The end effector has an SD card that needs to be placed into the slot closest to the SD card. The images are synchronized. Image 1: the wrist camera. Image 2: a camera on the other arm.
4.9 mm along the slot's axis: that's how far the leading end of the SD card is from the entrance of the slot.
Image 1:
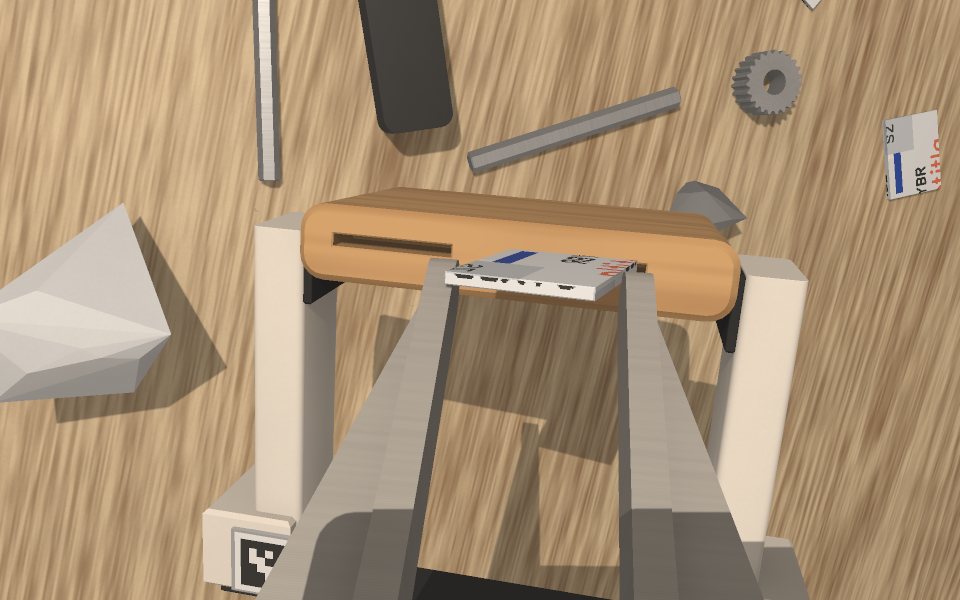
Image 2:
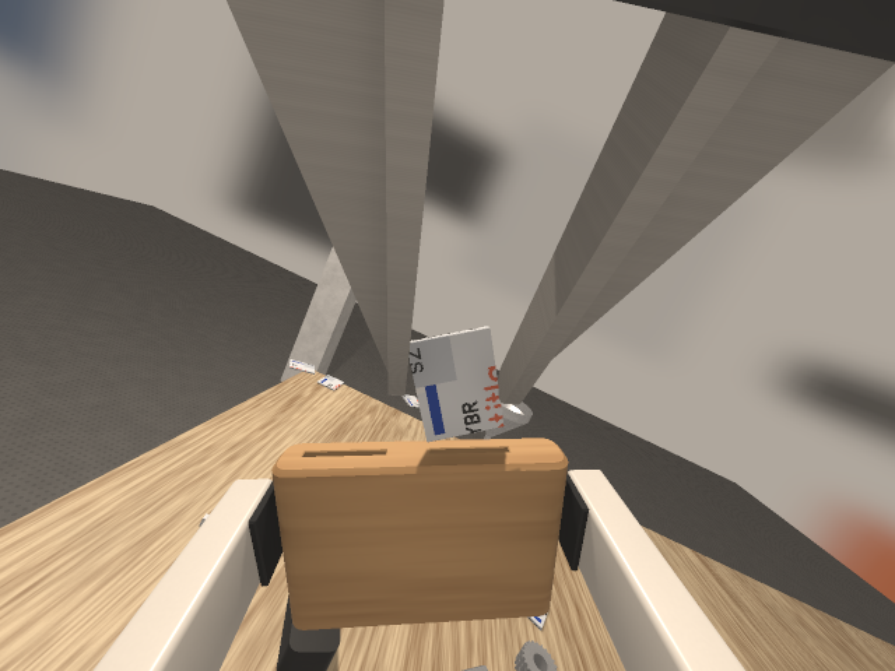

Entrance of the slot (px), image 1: [581, 264]
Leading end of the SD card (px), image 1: [572, 260]
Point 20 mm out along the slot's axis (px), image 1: [572, 282]
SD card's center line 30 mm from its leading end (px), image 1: [521, 283]
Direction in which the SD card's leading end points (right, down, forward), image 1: [0.37, -0.17, 0.92]
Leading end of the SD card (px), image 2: [465, 433]
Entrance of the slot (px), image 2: [469, 449]
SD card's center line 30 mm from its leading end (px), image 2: [449, 341]
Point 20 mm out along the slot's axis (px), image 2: [472, 389]
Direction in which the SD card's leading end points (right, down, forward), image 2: [0.17, 0.95, 0.27]
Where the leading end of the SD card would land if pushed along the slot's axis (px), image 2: [464, 447]
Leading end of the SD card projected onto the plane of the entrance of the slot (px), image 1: [574, 256]
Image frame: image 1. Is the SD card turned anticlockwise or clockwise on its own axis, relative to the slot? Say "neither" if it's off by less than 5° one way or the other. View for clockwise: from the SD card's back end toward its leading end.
neither
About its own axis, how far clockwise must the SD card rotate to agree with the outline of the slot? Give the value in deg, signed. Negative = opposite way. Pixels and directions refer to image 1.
2
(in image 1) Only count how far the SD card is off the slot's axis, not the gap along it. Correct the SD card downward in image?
Yes
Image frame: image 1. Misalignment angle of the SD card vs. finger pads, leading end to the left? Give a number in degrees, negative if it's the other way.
-17
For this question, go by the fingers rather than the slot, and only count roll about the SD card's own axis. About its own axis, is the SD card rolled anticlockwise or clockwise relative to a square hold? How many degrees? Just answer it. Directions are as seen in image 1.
Anticlockwise, 1°
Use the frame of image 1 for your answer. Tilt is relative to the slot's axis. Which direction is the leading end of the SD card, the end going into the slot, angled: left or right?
right
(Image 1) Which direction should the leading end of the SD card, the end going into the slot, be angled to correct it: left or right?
left
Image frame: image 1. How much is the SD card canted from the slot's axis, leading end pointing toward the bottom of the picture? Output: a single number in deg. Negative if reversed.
1
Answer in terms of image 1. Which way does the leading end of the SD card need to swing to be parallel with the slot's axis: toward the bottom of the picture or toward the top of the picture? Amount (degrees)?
Up, 1°
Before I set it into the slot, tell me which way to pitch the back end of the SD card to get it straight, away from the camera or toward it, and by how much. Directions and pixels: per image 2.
Away from the camera by 2°
